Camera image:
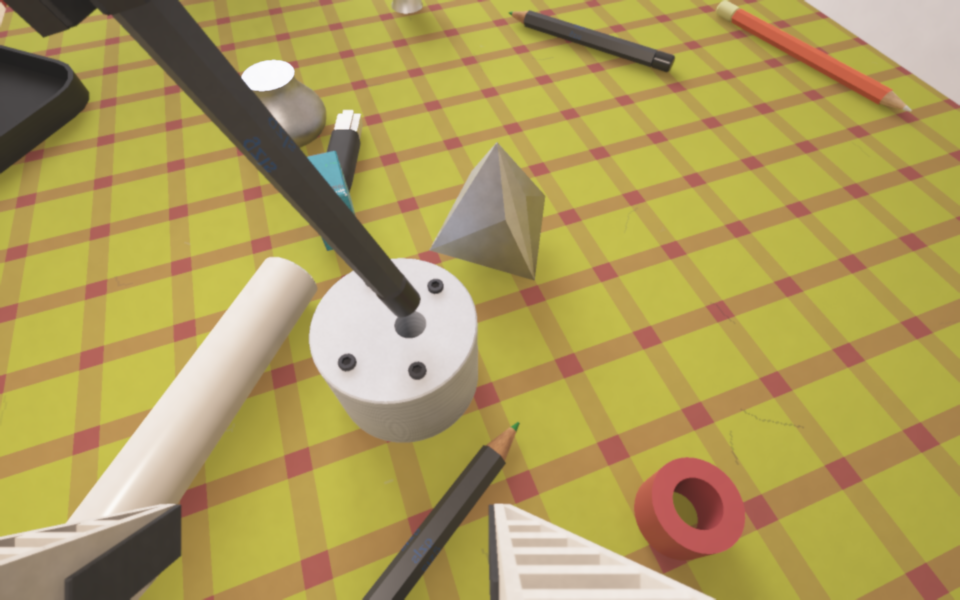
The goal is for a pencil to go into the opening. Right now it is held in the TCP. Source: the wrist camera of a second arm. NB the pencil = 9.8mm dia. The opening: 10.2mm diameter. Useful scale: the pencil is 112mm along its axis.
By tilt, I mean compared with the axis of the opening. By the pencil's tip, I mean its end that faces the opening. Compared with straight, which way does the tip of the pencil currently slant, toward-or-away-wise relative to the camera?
Toward the camera

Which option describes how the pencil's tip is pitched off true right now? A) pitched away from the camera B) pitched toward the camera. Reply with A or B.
B

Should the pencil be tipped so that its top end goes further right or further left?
right
